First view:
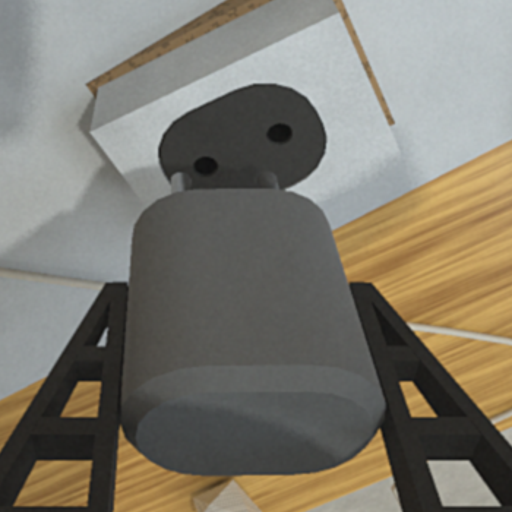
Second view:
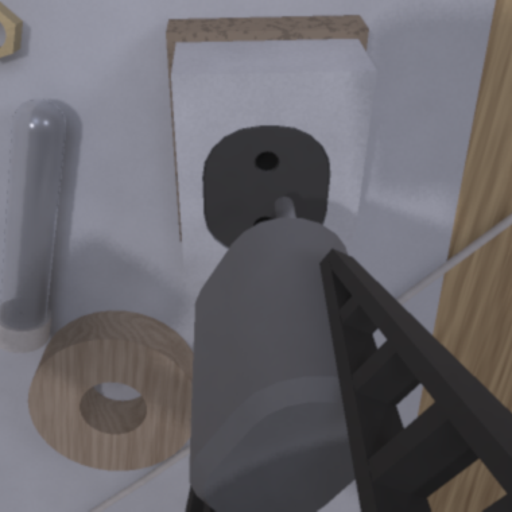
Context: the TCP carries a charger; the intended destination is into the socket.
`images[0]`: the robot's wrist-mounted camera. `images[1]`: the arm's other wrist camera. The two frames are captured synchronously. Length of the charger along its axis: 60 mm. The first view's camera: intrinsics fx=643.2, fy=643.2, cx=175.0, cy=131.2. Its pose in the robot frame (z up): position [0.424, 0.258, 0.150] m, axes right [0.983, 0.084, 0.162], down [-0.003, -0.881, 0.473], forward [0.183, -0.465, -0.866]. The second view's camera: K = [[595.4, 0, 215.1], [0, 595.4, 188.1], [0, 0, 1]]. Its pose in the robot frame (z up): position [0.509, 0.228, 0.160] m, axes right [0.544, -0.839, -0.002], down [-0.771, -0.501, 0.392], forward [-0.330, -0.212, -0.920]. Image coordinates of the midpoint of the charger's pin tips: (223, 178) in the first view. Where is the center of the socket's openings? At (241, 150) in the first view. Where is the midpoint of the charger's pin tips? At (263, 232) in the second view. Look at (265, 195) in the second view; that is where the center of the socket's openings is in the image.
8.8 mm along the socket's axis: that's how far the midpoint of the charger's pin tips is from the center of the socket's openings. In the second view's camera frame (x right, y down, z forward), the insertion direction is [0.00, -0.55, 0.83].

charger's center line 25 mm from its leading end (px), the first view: (233, 259)
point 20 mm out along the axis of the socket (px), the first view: (250, 207)
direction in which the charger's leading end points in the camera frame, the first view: [-0.01, -0.55, 0.83]
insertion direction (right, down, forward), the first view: [0.00, -0.55, 0.83]
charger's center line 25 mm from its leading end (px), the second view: (271, 306)
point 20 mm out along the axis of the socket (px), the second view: (272, 246)
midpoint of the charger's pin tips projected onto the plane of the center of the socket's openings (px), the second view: (260, 211)
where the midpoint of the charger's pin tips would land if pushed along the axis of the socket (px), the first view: (221, 155)

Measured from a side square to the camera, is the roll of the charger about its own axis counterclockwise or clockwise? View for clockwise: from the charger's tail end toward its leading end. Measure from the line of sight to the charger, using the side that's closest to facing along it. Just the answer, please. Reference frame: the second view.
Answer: clockwise

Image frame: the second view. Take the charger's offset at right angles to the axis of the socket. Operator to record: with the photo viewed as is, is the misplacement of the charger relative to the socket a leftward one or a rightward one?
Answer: Leftward

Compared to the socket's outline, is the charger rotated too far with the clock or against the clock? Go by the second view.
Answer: with

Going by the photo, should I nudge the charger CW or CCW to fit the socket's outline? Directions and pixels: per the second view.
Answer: Nudge it 29° CCW.

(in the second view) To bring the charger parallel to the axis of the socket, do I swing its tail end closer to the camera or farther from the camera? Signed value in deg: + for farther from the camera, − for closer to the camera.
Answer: 0

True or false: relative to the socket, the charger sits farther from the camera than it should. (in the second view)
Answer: True

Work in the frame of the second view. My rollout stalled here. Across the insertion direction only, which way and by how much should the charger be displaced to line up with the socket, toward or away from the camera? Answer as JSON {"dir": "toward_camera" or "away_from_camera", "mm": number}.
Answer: {"dir": "toward_camera", "mm": 4.6}

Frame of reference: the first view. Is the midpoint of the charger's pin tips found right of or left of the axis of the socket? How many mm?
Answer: 4.9 mm left

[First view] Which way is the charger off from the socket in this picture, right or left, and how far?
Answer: Left, 4.9 mm
